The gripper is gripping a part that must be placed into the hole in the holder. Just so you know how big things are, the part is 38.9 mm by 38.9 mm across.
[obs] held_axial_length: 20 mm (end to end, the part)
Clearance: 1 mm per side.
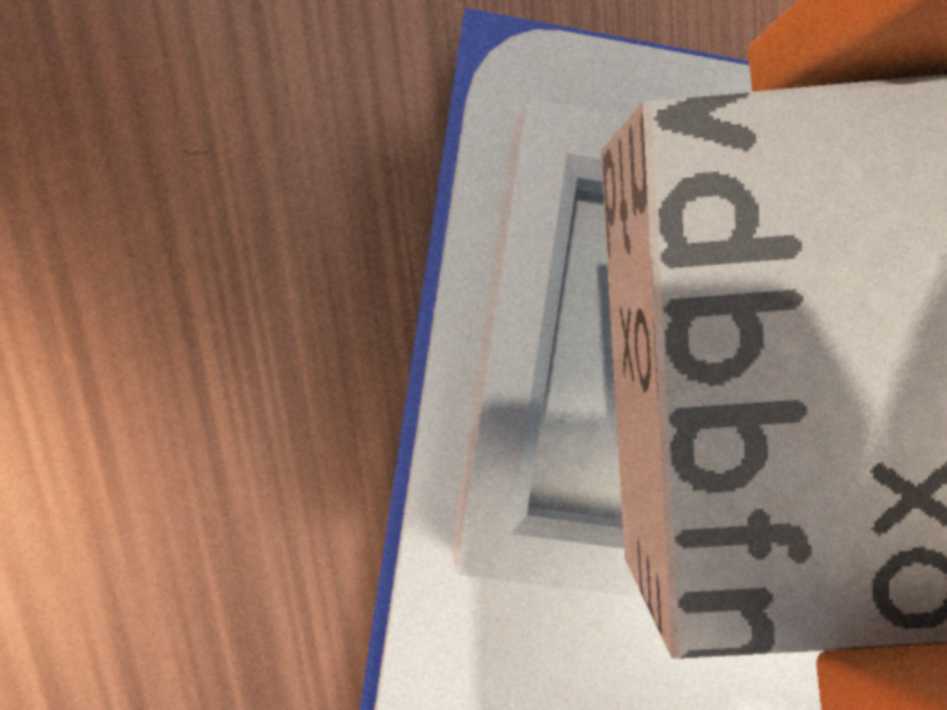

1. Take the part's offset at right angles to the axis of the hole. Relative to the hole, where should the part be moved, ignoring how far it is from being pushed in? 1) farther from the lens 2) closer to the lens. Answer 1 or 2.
2

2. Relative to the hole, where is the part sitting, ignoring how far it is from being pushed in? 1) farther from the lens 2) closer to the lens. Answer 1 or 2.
1

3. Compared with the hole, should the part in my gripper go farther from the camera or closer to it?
It should go closer to the camera.

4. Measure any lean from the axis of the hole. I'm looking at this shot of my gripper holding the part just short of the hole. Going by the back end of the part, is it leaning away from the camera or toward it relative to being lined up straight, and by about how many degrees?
Toward the camera, 7°

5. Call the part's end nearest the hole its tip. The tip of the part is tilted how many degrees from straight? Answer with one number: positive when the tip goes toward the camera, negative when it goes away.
-7°

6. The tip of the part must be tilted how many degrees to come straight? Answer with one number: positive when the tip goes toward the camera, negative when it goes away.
+7°

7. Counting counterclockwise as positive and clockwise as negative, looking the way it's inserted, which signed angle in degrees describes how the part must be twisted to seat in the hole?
-13°

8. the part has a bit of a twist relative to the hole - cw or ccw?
ccw

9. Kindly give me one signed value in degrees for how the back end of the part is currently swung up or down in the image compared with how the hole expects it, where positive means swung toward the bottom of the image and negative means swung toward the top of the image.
+6°

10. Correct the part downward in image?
Yes

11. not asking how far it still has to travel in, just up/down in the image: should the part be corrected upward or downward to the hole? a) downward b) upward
a
